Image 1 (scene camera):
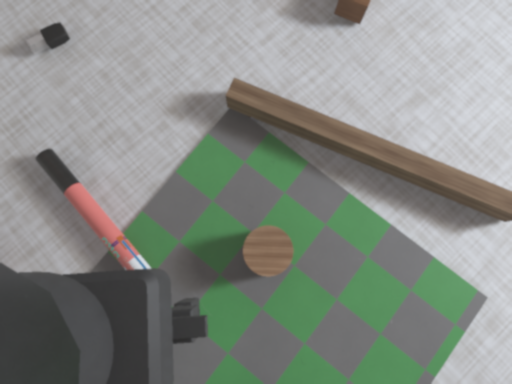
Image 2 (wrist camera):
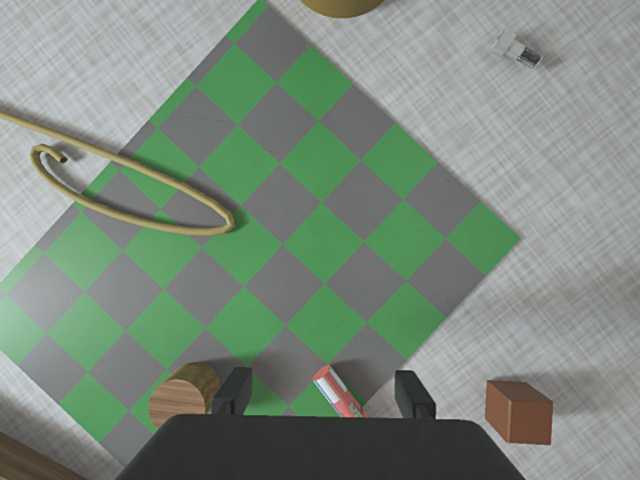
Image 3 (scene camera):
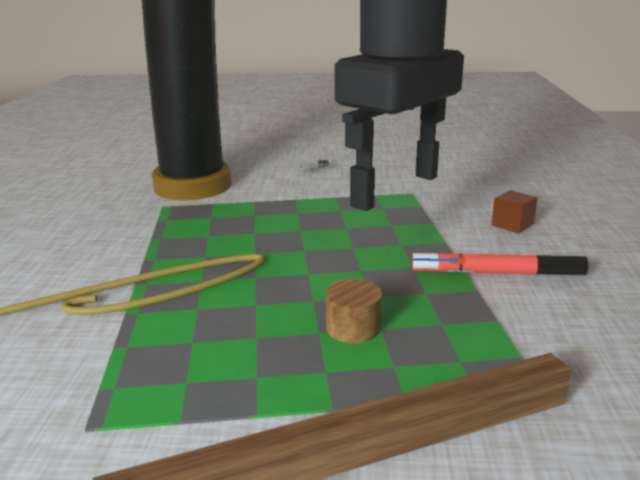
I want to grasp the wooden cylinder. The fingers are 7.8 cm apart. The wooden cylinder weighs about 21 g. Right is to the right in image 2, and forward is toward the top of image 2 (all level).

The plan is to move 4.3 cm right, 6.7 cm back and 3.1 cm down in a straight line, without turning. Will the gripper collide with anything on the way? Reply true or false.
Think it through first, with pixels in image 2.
Path of the gripper's tip: (323, 383) to (389, 463)
Height above the table: 6.6 cm to 3.5 cm
Nothing is in the way.
Answer: false
